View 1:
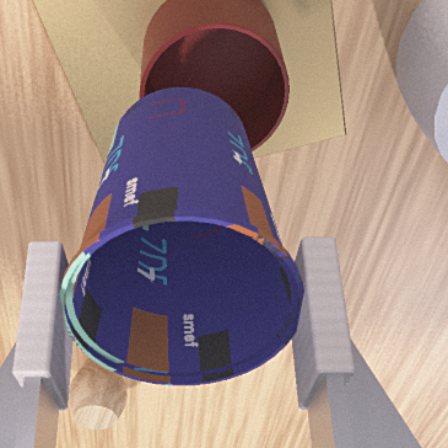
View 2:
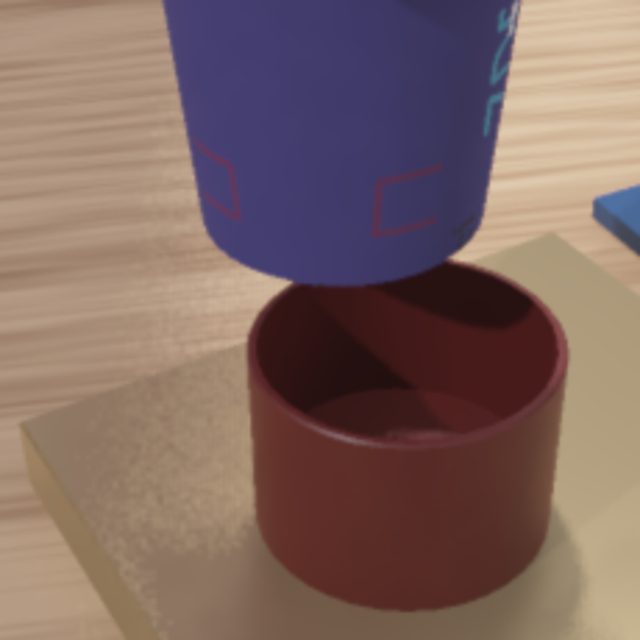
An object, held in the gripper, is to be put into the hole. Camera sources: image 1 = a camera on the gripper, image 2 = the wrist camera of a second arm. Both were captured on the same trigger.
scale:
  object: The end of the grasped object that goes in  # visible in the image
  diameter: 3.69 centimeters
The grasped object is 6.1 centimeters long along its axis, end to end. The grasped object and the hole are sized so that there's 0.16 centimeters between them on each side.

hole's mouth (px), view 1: (213, 99)
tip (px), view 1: (179, 151)
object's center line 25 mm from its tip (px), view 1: (180, 207)
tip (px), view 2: (341, 205)
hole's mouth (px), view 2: (404, 341)
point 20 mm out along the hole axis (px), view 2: (408, 214)
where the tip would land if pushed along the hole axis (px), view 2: (342, 307)
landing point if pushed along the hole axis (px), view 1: (179, 119)

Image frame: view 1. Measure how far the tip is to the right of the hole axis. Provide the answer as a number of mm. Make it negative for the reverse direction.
-10

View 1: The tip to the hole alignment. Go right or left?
right

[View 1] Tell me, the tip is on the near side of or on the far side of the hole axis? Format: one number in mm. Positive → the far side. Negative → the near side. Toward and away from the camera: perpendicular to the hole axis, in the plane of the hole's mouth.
5

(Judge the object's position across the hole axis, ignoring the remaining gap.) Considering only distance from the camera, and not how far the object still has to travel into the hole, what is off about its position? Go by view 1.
It is too far from the camera
